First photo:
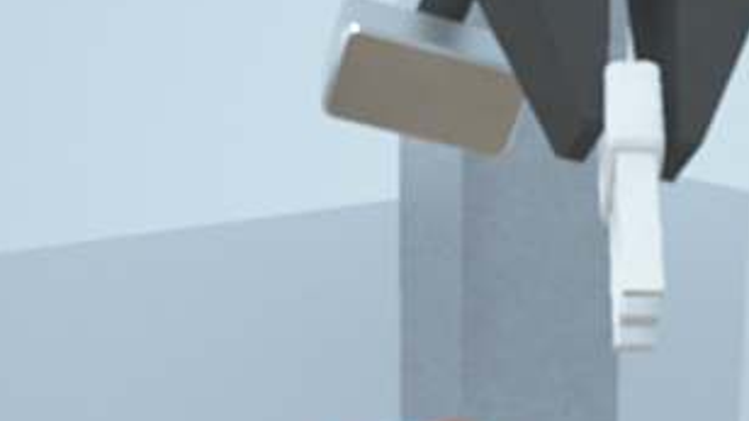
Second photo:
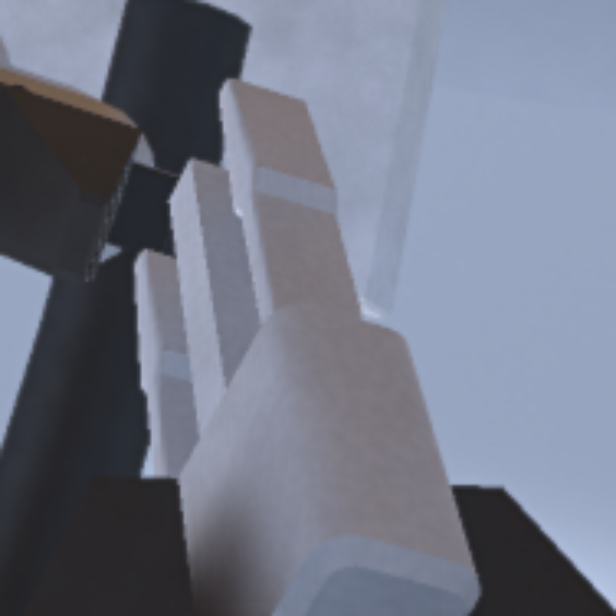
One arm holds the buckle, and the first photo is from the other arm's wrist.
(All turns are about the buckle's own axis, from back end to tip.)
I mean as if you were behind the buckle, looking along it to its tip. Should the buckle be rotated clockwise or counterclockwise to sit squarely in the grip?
counterclockwise
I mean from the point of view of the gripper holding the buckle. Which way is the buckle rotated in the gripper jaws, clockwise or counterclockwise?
clockwise
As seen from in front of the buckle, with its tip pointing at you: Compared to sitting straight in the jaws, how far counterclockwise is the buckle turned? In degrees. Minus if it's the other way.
19
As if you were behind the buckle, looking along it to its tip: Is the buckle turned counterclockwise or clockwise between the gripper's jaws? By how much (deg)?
19° clockwise
